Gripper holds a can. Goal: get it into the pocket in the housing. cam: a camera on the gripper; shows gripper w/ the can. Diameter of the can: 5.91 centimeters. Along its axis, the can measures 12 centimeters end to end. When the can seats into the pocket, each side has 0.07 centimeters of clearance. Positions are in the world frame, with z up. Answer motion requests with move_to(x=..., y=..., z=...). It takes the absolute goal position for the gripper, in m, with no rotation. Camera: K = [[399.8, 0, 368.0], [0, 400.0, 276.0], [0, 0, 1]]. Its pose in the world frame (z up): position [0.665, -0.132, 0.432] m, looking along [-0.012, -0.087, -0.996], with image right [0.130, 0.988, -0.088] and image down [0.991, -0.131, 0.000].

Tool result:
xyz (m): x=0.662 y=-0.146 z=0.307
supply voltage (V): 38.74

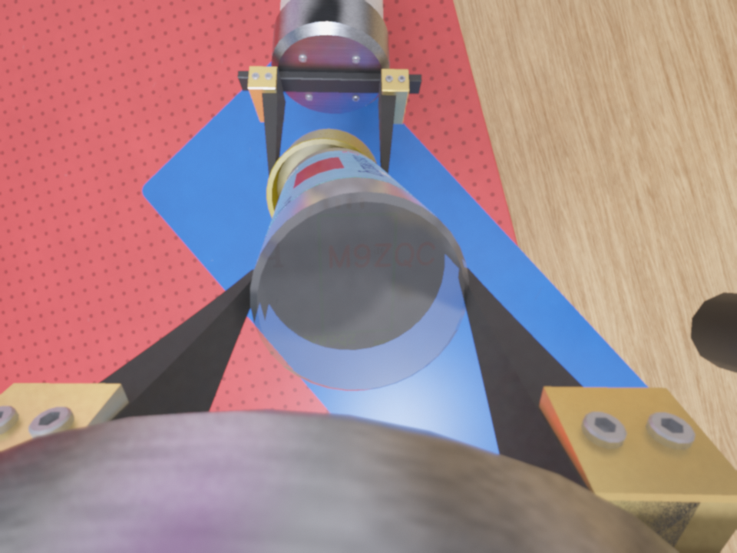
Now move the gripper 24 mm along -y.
move_to(x=0.662, y=-0.170, z=0.307)
